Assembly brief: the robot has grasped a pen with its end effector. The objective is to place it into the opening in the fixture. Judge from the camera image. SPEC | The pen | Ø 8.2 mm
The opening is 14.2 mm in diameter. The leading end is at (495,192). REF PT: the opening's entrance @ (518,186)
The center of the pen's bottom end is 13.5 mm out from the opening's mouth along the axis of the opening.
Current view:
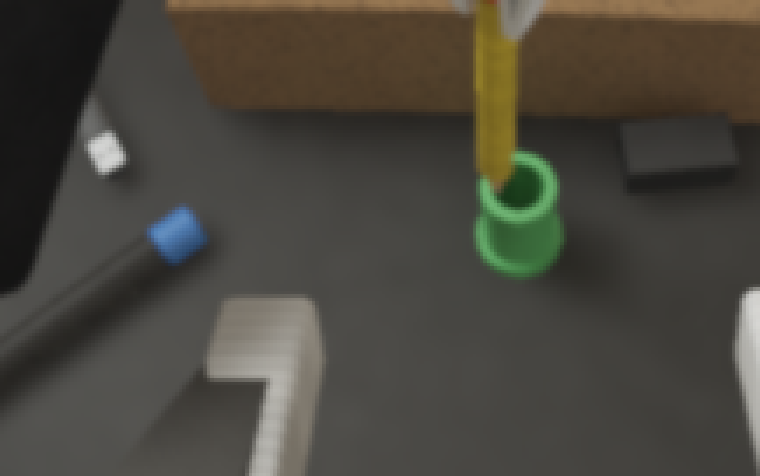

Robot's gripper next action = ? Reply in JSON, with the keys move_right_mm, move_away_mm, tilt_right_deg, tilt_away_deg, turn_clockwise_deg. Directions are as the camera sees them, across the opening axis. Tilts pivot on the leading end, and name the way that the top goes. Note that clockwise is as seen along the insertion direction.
{"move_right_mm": 5.7, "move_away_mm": 8.0, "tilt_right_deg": -2, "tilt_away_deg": -3, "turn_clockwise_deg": 0}
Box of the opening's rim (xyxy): [490, 161, 545, 211]
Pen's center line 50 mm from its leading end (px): (496,78)
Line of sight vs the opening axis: 26°
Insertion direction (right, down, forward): [0.02, 0.39, 0.92]
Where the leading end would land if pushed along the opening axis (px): (497,215)
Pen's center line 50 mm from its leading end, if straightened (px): (488,88)
